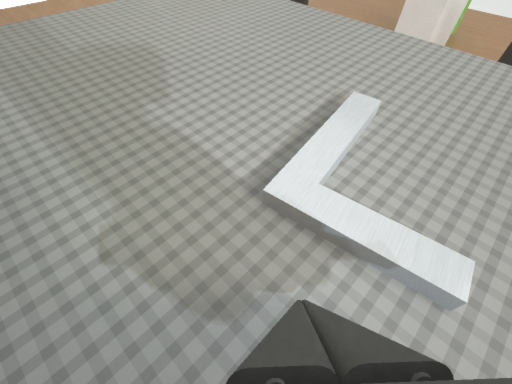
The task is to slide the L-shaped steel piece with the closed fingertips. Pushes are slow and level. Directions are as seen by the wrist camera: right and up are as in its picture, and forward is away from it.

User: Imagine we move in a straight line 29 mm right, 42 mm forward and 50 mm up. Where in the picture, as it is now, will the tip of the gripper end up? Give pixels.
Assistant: (338, 189)

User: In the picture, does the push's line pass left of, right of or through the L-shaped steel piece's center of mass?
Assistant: Through it

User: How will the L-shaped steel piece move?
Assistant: It slides along with almost no turn.
